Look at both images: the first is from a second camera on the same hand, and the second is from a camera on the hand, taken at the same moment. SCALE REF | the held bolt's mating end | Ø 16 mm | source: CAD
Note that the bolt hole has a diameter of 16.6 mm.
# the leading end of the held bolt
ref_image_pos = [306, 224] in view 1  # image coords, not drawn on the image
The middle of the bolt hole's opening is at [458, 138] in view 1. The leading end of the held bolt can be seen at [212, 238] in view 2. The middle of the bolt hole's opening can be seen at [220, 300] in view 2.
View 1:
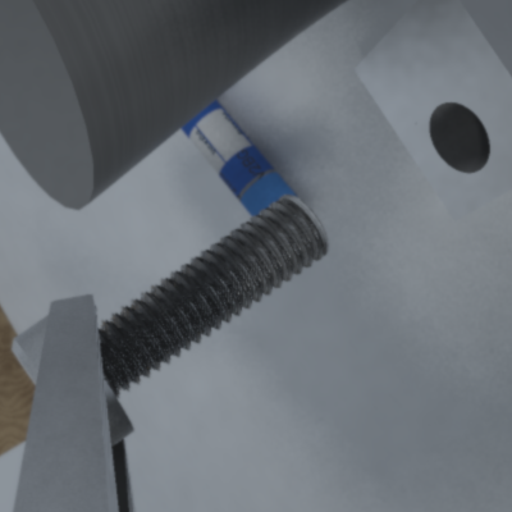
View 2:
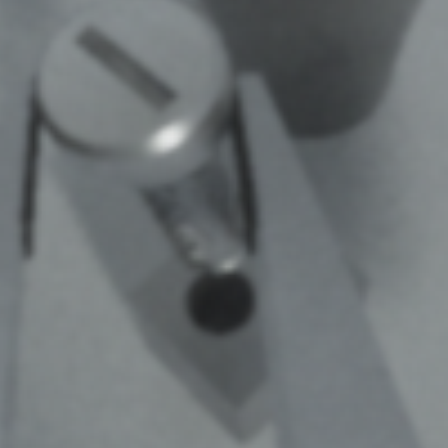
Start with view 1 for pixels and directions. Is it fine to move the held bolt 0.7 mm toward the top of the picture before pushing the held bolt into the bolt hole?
No. That move goes the wrong way. Swing the held bolt's rear end 4 degrees toward the top of the picture and 8 degrees to the near side, pivoting on its tip. Shift the held bolt 0.7 mm toward the bottom of the picture. Then slide it straight in.
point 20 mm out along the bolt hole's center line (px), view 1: [384, 182]
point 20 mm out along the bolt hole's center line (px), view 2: [215, 273]
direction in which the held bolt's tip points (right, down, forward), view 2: [0.33, 0.49, 0.81]
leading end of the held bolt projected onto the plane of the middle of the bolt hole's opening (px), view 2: [222, 297]
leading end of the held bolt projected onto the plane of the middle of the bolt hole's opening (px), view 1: [456, 135]
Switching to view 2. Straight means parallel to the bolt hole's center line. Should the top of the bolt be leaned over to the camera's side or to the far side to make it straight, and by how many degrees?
To the camera's side, 5 degrees.
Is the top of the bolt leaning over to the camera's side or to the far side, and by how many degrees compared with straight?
To the far side, 5 degrees.
